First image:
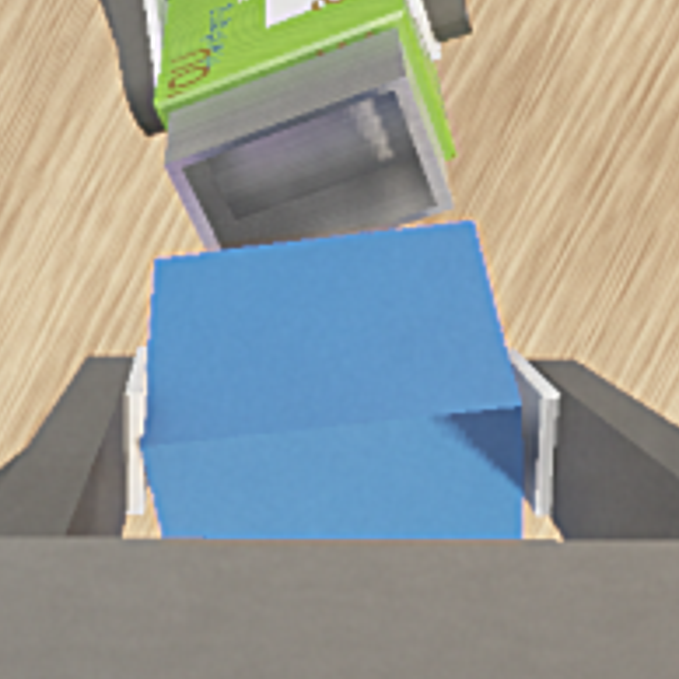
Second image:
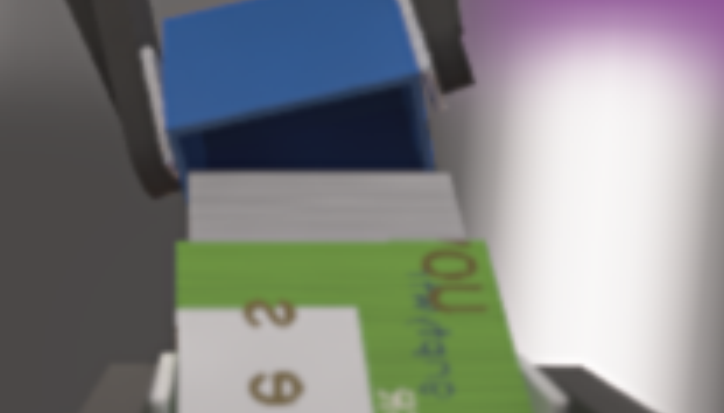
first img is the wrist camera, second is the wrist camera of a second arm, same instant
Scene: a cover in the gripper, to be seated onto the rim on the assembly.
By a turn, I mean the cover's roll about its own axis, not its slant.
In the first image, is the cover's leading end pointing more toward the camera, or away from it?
Away
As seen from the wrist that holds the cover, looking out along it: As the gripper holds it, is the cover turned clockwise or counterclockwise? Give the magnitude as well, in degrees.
9° counterclockwise
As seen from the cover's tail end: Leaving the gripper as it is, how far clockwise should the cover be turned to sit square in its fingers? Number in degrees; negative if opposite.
+9
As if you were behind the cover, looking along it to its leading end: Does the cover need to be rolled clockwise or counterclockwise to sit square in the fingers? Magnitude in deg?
9° clockwise
